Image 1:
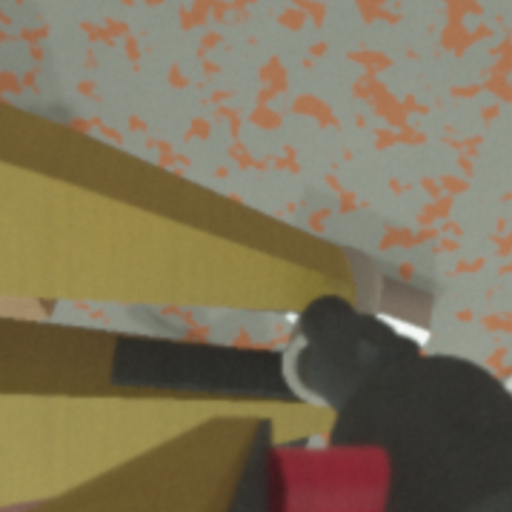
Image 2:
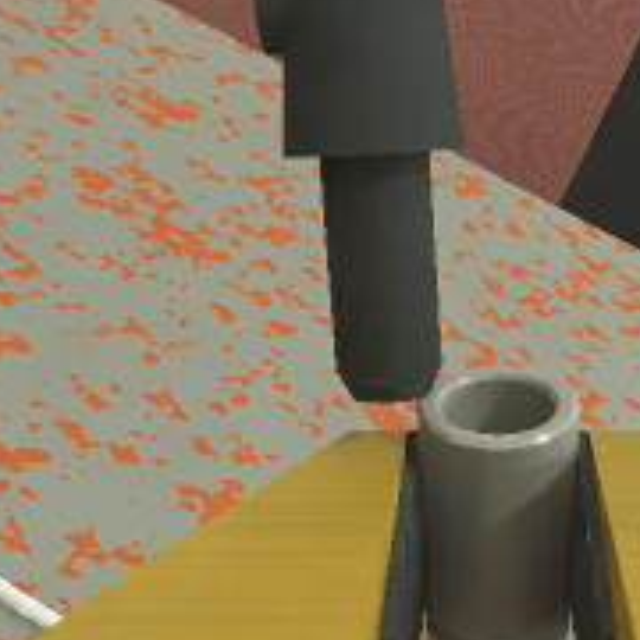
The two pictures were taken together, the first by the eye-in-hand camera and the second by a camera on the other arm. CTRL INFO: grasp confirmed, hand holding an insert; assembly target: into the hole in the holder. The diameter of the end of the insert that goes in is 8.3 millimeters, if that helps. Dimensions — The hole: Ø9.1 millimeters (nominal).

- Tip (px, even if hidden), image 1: (324, 316)
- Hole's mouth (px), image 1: (325, 367)
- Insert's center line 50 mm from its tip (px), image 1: (435, 464)
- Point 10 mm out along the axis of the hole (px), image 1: (319, 394)
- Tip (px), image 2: (391, 396)
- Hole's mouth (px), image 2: (497, 402)
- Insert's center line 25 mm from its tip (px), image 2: (367, 62)
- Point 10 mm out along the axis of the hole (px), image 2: (497, 287)
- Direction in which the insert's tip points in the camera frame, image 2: [0.05, 0.96, 0.29]
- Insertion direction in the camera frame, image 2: [0.00, 0.81, 0.59]
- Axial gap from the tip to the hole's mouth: 1.2 mm
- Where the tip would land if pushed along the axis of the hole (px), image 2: (391, 409)
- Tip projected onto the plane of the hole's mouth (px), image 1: (324, 314)
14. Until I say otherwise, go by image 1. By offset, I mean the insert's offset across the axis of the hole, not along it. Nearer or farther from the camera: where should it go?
farther
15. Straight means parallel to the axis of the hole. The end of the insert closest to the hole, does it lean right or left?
It leans left.
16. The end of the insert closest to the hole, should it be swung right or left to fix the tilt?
It should be swung right.
